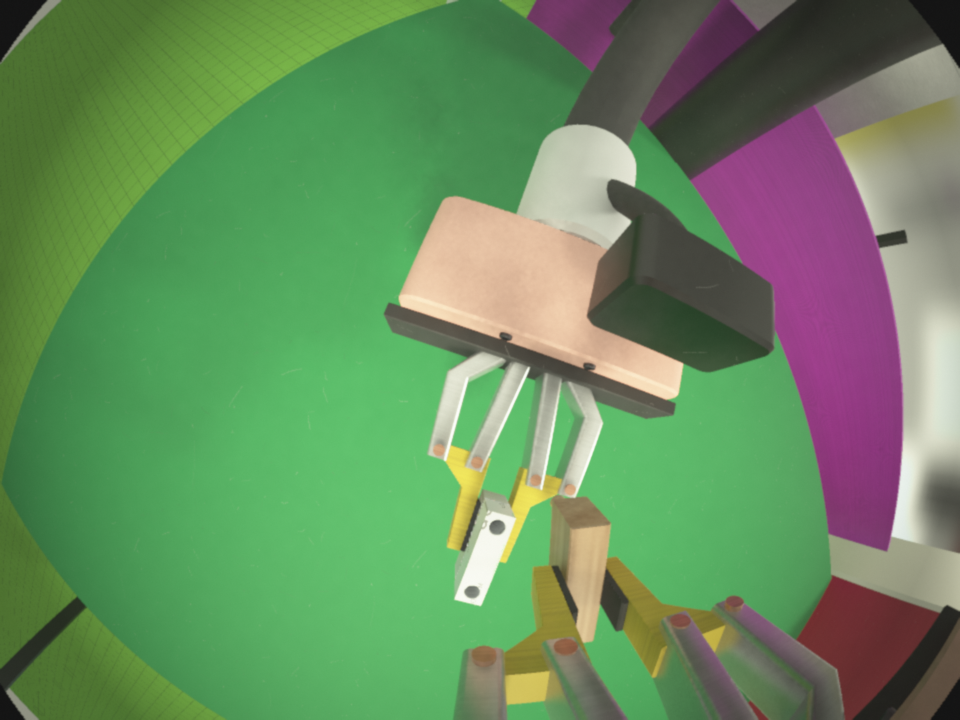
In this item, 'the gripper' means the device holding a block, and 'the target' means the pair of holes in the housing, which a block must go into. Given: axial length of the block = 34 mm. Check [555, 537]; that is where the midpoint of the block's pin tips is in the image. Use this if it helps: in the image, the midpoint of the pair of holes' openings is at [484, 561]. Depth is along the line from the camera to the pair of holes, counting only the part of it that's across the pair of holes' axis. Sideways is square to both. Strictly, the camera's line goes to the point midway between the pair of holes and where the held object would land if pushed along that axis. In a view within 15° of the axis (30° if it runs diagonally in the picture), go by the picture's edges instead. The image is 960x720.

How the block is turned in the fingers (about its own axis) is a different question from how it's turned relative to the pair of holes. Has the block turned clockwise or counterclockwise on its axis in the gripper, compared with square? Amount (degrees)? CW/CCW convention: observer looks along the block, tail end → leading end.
0 degrees
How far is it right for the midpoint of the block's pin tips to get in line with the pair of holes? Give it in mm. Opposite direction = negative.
-26.0
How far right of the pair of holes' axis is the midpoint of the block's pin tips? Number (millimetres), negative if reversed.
26.0
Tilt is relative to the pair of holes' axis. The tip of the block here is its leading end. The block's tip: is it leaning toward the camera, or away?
toward
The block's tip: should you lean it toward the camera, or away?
away
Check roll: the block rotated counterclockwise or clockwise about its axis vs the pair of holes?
counterclockwise
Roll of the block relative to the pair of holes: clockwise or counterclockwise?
counterclockwise
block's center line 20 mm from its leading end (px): [570, 566]
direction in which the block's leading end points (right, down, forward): [-0.03, -0.02, 1.00]
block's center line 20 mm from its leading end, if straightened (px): [572, 561]
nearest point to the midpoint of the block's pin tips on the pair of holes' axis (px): [484, 563]
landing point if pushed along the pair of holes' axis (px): [554, 535]
